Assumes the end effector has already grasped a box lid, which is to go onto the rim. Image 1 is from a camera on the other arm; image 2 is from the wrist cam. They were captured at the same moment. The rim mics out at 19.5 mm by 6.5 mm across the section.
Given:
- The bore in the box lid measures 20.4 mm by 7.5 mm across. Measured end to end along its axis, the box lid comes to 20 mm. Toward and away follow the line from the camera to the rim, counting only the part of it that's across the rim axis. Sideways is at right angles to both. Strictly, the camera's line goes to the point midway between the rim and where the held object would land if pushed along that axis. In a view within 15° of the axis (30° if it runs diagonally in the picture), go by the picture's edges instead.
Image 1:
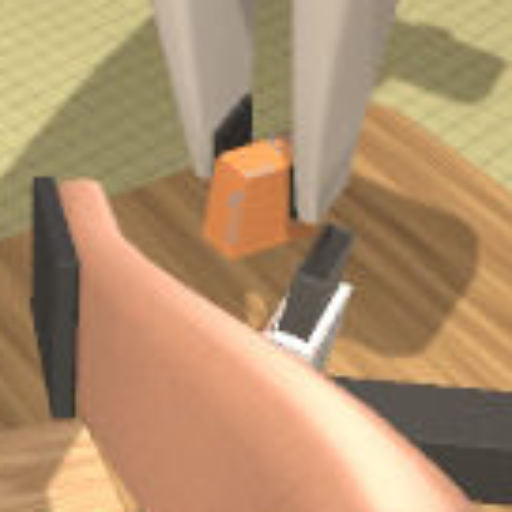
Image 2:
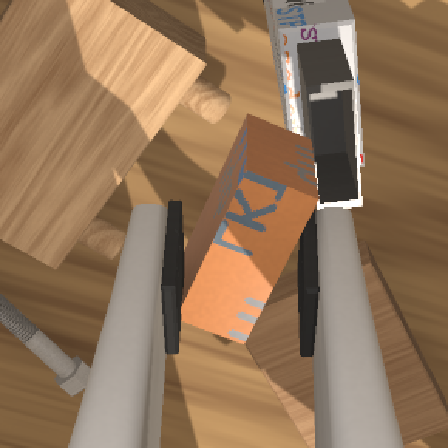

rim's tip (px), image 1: [325, 253]
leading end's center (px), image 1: [260, 234]
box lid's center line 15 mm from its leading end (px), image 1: [273, 173]
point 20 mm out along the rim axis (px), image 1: [348, 178]
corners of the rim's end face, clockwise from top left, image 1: [327, 221], [356, 232], [324, 287], [293, 274]
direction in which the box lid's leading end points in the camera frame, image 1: [-0.02, 0.78, 0.62]
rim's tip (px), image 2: [335, 148]
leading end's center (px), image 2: [246, 195]
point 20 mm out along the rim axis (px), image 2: [353, 219]
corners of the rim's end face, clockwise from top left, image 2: [305, 86], [354, 80], [362, 206], [317, 211]
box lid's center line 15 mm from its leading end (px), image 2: [245, 243]
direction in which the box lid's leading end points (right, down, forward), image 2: [0.03, -0.46, 0.89]
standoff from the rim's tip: 2.2 mm
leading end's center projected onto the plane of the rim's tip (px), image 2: [245, 187]
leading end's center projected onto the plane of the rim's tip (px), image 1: [258, 242]
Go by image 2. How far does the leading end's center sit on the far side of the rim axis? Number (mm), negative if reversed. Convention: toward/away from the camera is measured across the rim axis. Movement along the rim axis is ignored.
3.7
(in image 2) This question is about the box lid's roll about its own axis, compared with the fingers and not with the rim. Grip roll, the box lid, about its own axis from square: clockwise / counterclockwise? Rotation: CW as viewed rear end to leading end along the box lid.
clockwise
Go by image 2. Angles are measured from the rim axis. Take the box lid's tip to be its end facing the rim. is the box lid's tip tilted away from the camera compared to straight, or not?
yes
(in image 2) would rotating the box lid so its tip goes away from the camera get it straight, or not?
no
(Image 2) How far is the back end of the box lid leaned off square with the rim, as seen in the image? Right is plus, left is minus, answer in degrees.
-2°
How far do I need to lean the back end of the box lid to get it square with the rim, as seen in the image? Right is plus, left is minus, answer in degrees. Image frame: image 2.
2°
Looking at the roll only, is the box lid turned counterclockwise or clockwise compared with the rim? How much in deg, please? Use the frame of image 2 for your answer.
clockwise, 30°
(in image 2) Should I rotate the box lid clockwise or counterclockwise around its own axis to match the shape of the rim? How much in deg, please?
counterclockwise, 30°
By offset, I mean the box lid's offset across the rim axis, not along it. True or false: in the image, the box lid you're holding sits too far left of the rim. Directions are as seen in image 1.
True
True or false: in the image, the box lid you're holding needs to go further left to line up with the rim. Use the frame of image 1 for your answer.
False
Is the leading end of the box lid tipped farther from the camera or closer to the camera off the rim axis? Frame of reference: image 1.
closer
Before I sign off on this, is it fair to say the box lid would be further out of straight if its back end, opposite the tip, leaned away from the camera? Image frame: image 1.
Yes
